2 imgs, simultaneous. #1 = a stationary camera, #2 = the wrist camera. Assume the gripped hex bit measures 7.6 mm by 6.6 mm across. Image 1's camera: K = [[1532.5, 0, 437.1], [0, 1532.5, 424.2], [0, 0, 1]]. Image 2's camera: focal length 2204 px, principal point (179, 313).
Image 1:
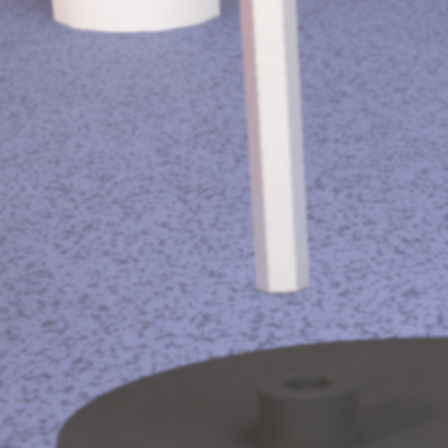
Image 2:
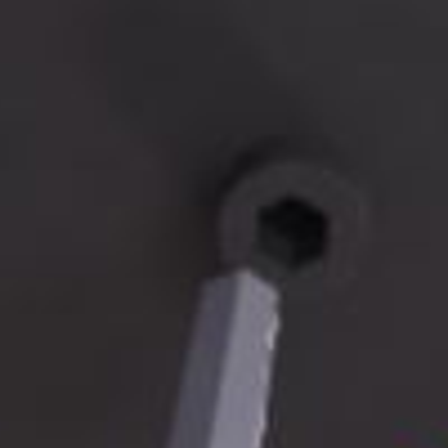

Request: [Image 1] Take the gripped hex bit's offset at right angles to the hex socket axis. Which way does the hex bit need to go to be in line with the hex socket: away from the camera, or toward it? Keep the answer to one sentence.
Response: It needs to go toward the camera.
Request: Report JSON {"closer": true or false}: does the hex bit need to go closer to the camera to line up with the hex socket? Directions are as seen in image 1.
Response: {"closer": true}
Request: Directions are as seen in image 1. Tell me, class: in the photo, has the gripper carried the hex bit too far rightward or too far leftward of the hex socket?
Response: It has carried it too far leftward.
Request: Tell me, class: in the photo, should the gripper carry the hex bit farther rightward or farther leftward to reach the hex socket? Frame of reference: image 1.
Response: It should carry it farther rightward.
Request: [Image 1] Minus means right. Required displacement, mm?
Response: -3 mm
